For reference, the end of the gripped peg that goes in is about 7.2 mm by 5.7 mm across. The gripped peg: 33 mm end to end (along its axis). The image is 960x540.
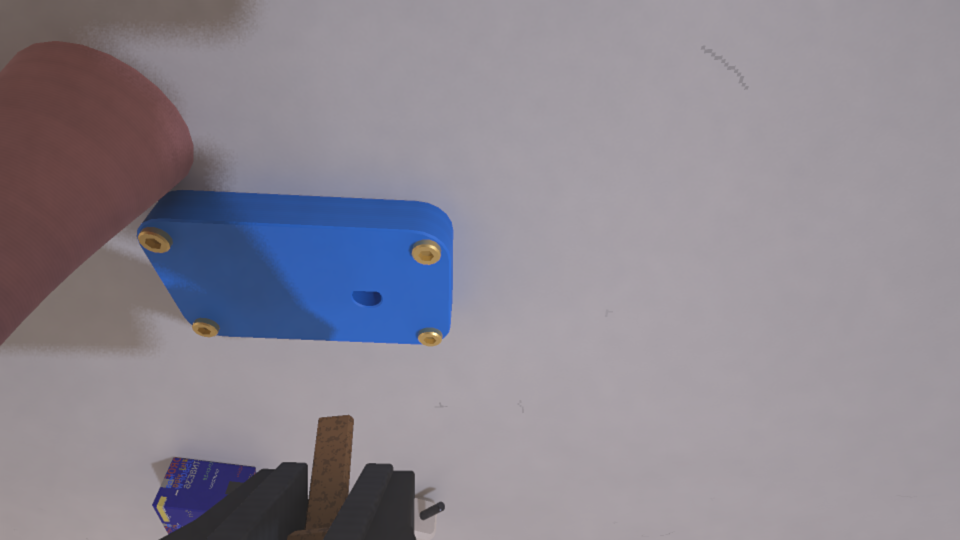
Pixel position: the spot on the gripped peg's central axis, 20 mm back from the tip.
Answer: (326, 522)

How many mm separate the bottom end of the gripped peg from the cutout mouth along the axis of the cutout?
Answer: 33.3 mm

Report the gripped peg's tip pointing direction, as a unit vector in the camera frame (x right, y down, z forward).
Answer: [-0.10, -0.72, 0.68]

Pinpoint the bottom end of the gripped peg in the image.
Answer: (336, 420)

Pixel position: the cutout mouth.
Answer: (366, 297)

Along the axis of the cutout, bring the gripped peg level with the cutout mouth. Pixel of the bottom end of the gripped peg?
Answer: (364, 299)

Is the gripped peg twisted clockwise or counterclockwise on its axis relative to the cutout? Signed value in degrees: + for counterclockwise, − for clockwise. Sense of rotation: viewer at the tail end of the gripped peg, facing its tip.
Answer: 2.5

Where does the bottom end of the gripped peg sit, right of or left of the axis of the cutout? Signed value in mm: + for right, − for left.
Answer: -0.4

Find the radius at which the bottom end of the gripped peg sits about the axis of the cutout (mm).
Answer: 0.9 mm
